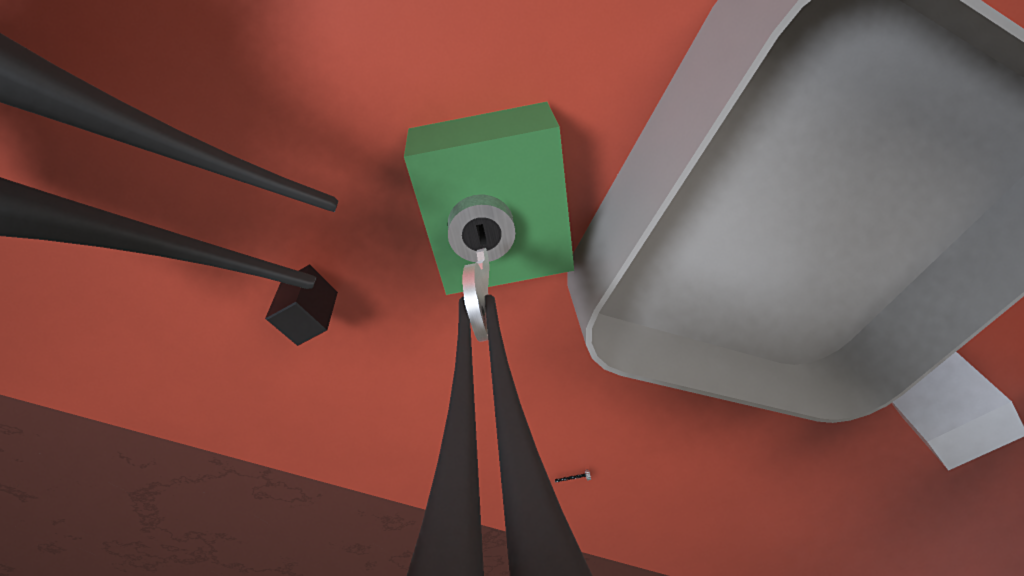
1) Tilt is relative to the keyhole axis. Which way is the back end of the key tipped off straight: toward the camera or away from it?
The back end is tipped toward the camera.

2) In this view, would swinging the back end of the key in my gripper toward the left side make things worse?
Yes

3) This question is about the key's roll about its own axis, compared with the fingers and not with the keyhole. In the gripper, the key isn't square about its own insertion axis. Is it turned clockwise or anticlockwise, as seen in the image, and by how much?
anticlockwise, 11°
